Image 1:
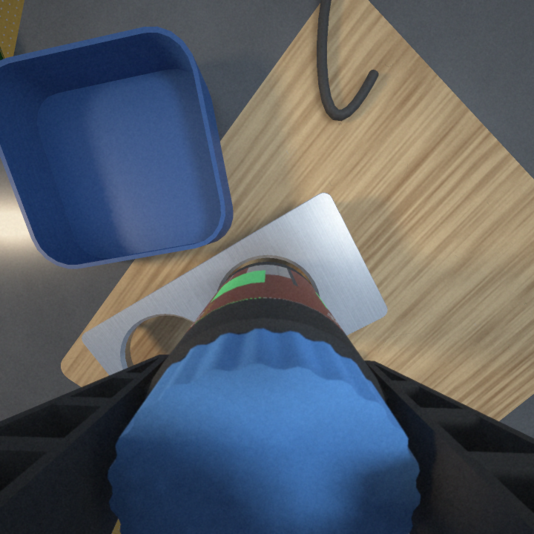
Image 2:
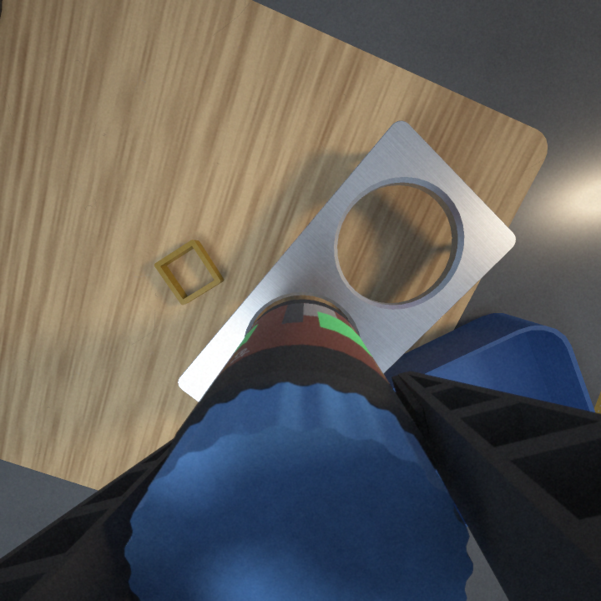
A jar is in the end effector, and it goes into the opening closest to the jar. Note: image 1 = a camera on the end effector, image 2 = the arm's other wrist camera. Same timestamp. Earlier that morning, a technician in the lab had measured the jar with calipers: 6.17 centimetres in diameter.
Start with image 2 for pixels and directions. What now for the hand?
It's lined up and straight, so guide it straight in.
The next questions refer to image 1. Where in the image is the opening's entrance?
(267, 307)
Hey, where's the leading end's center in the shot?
(266, 311)
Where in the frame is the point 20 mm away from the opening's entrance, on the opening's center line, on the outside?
(267, 321)
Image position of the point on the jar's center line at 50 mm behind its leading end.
(265, 363)
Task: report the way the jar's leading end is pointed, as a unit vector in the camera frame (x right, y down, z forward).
[0.01, -0.19, 0.98]
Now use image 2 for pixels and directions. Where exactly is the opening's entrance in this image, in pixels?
(302, 350)
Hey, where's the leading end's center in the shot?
(302, 354)
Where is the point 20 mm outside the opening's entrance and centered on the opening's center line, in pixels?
(301, 366)
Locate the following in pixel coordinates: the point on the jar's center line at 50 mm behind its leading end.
(301, 415)
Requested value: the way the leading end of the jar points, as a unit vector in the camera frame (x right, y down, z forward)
[0.02, -0.19, 0.98]
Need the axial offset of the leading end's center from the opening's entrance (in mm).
6 mm
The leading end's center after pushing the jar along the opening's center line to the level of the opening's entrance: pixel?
(302, 350)
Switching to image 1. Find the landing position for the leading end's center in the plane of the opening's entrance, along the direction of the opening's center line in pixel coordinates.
(267, 307)
